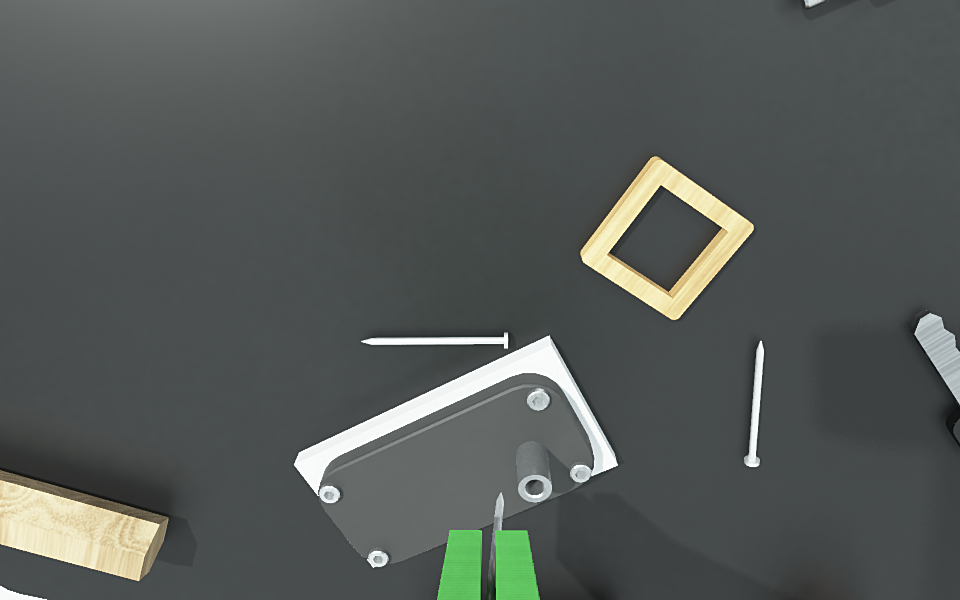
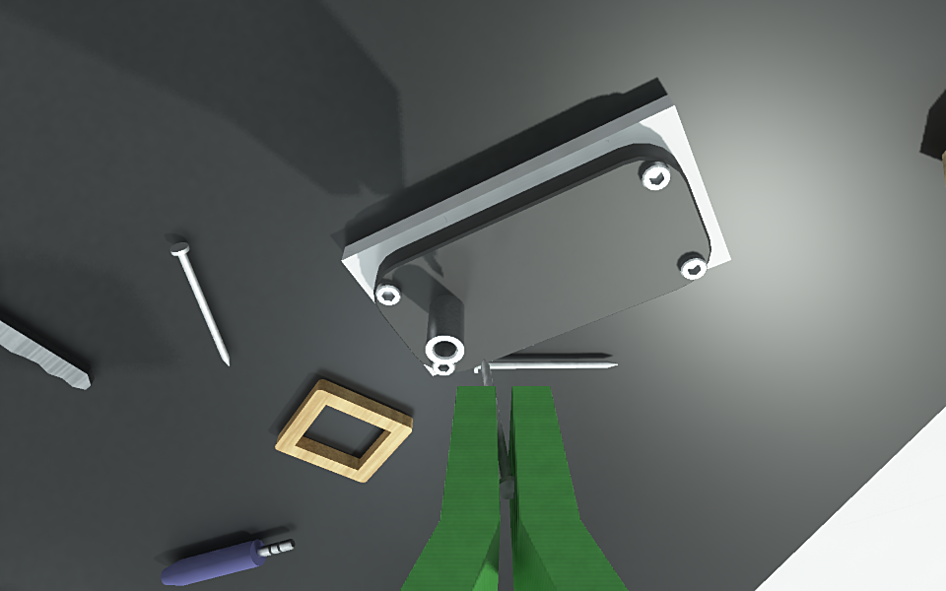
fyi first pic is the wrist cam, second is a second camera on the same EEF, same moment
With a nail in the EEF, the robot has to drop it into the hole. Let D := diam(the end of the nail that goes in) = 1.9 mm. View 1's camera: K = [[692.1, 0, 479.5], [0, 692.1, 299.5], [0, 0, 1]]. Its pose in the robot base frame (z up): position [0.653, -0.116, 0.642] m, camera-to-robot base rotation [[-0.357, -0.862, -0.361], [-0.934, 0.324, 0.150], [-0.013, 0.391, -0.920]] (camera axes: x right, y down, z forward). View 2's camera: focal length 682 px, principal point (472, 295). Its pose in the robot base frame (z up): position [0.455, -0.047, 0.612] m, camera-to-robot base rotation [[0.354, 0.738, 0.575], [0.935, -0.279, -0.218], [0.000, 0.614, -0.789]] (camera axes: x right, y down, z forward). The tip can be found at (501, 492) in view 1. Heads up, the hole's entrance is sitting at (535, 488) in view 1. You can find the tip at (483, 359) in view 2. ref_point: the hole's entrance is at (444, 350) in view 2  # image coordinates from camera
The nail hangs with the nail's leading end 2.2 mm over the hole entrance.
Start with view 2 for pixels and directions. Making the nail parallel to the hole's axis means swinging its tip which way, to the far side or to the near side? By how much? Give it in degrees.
near side, 10°
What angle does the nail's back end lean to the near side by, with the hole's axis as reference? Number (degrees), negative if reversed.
10
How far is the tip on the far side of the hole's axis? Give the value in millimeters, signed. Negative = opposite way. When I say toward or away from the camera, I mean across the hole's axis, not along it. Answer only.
0.4
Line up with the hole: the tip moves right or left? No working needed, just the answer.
left
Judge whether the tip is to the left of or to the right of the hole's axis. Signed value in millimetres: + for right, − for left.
8.4
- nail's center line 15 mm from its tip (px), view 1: (495, 543)
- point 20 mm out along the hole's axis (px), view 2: (441, 420)
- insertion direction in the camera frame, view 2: [0.00, -0.61, 0.79]
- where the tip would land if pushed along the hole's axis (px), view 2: (483, 352)
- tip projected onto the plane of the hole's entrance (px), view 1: (501, 486)
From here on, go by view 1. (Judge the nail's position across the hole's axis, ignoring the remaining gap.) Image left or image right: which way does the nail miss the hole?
Image left
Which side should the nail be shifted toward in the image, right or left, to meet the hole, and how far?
Right, 8.4 mm
